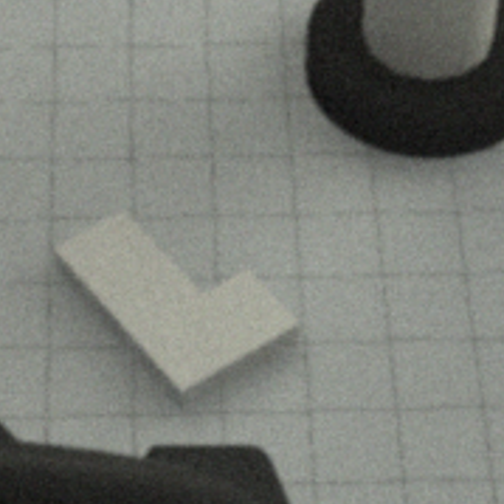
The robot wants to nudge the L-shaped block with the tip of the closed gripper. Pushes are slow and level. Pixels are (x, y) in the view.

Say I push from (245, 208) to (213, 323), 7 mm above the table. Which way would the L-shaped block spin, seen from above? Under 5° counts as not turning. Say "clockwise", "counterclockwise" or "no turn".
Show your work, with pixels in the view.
In the view, it goes mostly down.
The center of mass is at (171, 310).
The push's line passes right of the center of mass.
Pushing down, right of the center of mass, turns it clockwise.
Answer: clockwise
